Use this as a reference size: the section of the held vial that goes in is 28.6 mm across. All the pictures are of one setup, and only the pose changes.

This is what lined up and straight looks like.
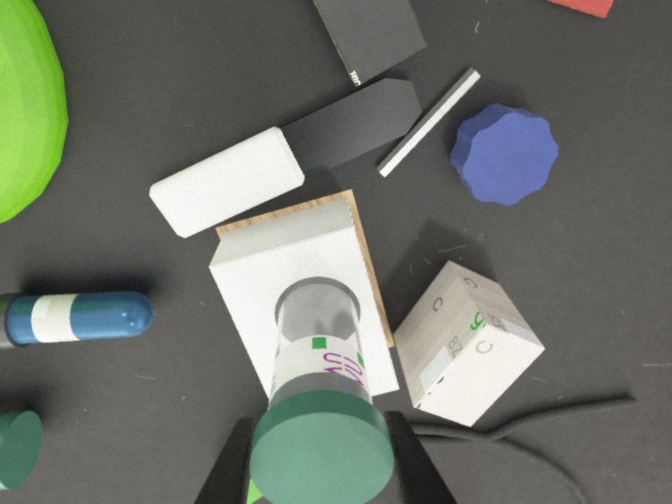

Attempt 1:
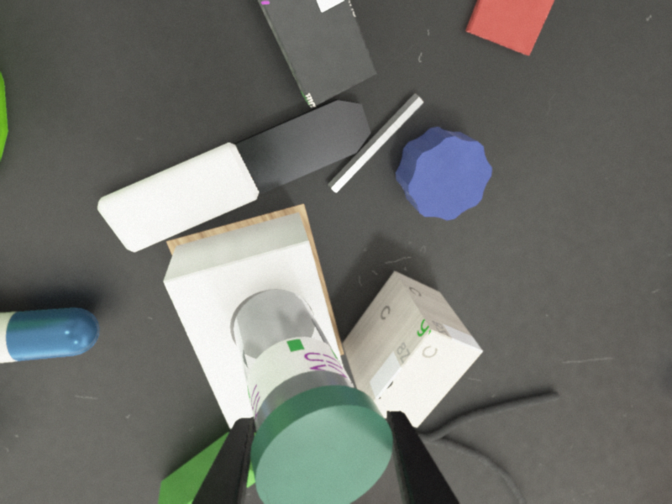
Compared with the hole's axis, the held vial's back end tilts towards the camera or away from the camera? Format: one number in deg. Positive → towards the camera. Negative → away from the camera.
+1

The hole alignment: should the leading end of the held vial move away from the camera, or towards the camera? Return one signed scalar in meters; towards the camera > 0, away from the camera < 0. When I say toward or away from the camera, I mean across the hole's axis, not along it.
-0.0048
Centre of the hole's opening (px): (273, 326)

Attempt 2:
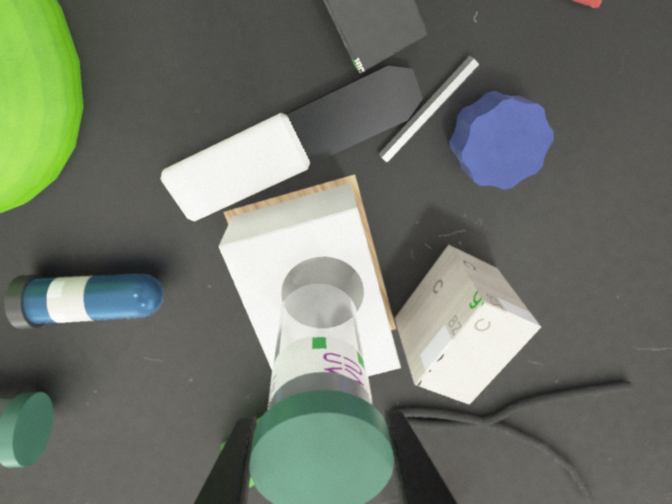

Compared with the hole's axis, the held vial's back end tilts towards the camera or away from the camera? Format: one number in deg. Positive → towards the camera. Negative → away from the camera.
0

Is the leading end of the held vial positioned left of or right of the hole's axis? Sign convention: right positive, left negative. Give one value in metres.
-0.0022

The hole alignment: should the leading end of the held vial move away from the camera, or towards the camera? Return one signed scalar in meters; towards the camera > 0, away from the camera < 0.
+0.0036
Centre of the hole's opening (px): (322, 293)

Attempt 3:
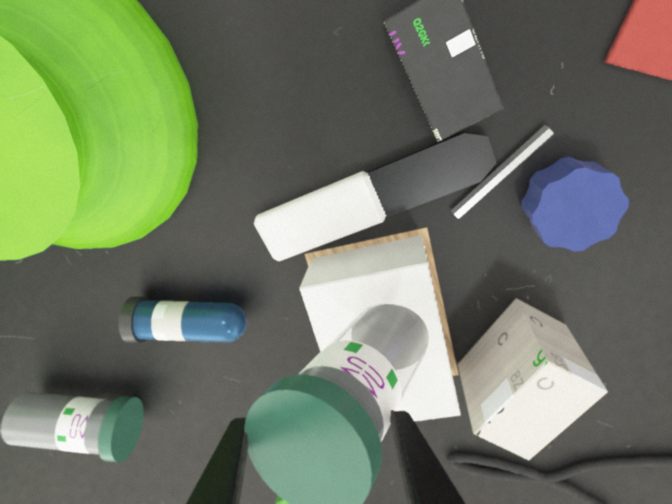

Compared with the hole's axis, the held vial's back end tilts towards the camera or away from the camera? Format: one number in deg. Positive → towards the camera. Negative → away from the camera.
+6

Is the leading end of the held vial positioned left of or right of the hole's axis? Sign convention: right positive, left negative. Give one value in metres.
-0.0004

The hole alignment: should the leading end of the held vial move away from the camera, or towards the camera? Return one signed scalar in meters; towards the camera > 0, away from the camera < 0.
-0.0120
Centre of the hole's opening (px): (389, 338)

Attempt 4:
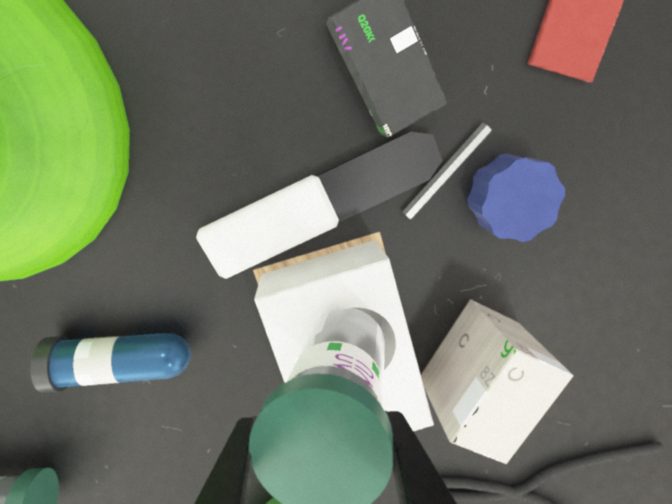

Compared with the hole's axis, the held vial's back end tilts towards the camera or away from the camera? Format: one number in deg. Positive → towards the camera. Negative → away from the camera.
+5

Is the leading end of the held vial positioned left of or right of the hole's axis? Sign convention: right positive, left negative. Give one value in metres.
-0.0028

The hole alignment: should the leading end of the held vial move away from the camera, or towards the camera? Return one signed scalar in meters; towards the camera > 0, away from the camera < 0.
-0.0044
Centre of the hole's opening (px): (355, 346)

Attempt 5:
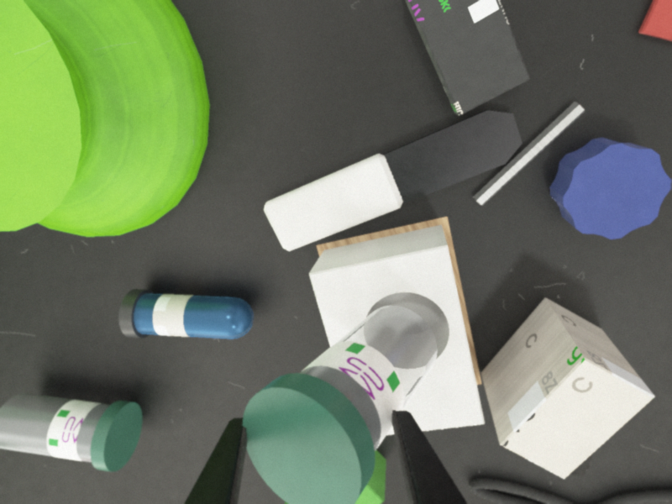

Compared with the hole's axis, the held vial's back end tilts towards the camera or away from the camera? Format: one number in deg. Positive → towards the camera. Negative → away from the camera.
+1

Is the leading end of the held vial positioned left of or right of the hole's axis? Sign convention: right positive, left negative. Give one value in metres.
-0.0022

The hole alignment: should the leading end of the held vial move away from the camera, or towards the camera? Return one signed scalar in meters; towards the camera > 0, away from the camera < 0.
-0.0002
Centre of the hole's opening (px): (405, 331)

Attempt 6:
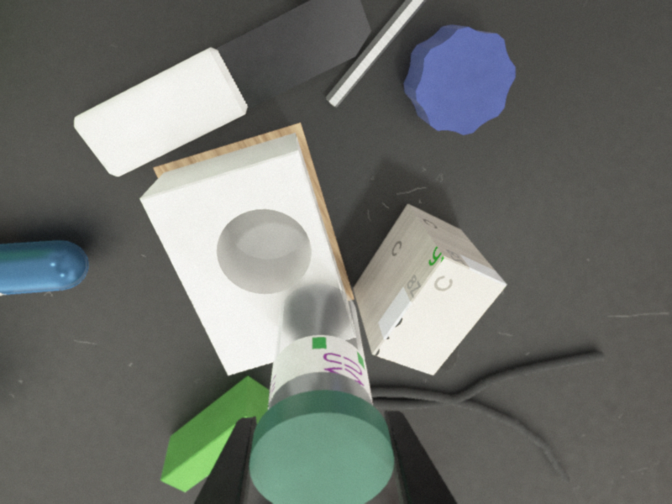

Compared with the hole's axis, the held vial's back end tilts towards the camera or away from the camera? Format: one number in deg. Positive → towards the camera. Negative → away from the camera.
0

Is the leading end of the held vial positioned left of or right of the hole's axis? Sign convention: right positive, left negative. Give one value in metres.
+0.0179

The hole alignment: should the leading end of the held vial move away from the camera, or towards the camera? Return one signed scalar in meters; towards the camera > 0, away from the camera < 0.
+0.0261
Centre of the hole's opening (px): (264, 253)

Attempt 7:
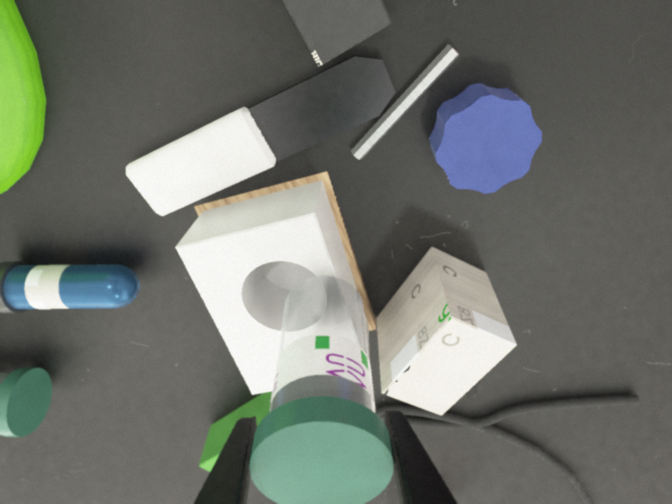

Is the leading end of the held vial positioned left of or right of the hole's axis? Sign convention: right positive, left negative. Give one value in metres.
+0.0152
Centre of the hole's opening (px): (284, 298)
